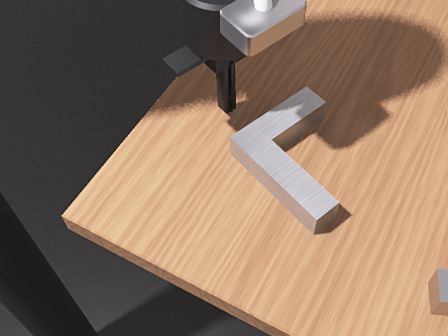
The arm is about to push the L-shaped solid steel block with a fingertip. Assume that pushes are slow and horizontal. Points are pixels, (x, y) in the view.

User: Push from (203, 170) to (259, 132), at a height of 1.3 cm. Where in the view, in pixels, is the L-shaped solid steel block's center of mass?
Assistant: (284, 154)

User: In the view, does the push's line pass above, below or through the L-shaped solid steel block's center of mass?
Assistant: Above it

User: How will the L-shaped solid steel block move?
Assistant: It slides, and turns clockwise by about 25° (seen from above).
